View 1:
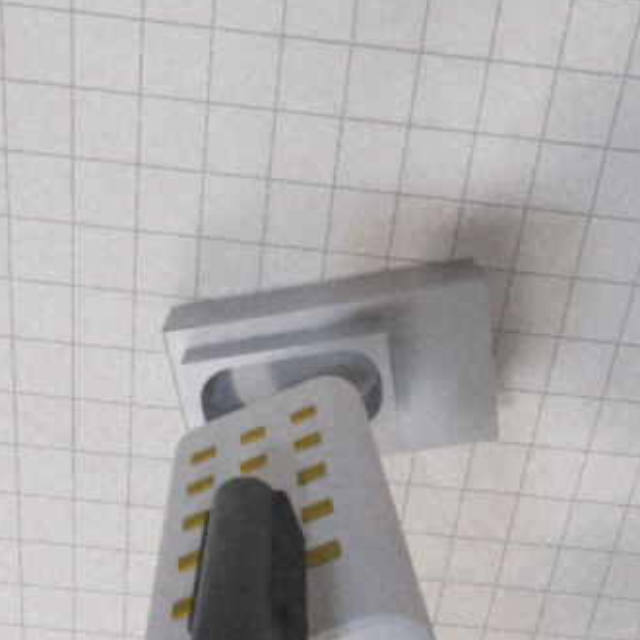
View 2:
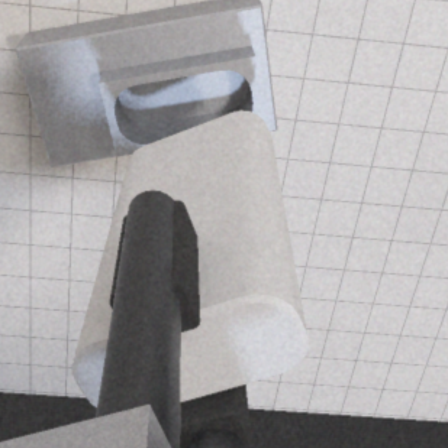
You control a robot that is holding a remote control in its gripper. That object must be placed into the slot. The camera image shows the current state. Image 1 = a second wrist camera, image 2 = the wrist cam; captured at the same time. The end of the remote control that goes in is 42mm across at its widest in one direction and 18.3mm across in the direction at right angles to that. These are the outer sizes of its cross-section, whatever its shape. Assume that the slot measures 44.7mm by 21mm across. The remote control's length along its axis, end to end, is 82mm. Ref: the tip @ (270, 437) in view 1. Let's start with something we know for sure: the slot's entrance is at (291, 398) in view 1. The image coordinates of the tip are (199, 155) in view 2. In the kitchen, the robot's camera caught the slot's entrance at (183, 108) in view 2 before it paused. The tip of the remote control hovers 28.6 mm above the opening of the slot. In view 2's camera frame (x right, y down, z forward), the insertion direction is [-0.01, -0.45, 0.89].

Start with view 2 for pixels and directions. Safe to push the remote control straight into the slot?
No. Tilt the remote control's rear end 3° to the right, pivoting on its tip. Twist it 14° clockwise, as seen from its rear end. Move the remote control 4.0 mm to the left and 3.4 mm toward the viewer. Then push it straight in.
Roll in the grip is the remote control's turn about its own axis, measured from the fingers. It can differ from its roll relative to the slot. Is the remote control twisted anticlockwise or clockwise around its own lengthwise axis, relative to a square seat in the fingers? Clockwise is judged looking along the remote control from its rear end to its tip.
anticlockwise
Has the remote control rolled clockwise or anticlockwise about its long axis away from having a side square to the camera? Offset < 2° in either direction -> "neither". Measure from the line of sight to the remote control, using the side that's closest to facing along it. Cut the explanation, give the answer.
anticlockwise
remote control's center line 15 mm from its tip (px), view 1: (272, 470)
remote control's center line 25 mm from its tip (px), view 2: (197, 199)
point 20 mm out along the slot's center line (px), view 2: (184, 133)
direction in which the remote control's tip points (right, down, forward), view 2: [0.04, -0.45, 0.89]
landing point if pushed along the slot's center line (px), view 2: (196, 117)
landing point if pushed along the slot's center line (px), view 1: (274, 386)
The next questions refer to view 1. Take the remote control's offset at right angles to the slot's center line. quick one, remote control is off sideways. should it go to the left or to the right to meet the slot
to the right
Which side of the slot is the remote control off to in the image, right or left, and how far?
Left, 4.3 mm
